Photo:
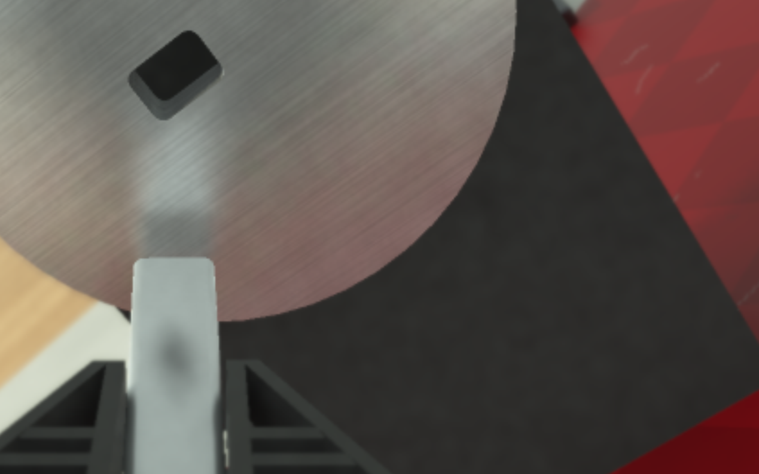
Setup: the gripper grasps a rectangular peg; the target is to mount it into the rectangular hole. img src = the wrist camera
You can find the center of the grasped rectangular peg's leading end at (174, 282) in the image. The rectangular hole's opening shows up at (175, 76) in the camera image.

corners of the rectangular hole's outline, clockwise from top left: (123, 77), (191, 25), (228, 74), (161, 125)
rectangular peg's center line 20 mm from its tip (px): (174, 372)
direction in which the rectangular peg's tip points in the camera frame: [-0.02, -0.55, 0.83]
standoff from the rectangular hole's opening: 6.5 mm
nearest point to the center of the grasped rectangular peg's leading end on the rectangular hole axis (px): (174, 94)
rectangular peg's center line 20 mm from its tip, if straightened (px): (171, 367)
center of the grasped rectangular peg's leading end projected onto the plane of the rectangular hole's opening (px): (175, 258)
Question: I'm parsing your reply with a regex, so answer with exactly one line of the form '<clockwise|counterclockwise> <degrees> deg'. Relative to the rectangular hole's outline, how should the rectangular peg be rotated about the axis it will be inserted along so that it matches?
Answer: counterclockwise 37 deg
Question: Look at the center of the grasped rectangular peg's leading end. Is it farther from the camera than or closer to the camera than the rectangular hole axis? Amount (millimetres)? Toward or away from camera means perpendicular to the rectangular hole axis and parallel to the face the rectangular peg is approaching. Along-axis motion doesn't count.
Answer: 21.5 mm farther
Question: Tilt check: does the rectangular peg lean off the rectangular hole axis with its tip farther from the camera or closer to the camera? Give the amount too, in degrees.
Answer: 1 deg closer
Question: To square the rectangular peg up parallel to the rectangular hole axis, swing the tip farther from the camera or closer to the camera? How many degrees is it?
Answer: 1 deg farther
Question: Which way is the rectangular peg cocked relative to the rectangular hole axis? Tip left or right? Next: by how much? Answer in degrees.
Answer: 1 deg left
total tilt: 2 deg
